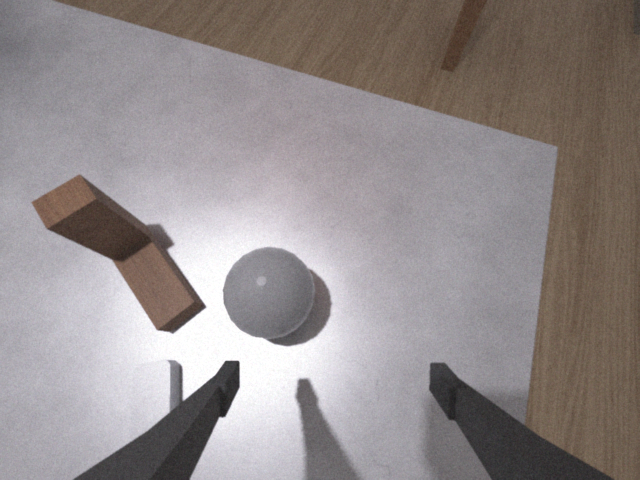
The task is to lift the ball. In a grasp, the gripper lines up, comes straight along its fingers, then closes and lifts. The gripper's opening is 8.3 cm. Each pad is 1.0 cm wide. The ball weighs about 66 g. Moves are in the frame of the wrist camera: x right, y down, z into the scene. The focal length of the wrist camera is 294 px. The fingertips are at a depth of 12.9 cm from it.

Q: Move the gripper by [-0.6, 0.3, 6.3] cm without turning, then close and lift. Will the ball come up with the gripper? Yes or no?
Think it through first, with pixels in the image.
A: Open fingertips: [257, 334] and [384, 336]
Their height above the table: 2.2 cm
Way in: a finger hits the ball at [251, 334].
Answer: No

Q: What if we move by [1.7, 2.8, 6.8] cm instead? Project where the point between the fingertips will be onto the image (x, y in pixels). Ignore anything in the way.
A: [355, 370]
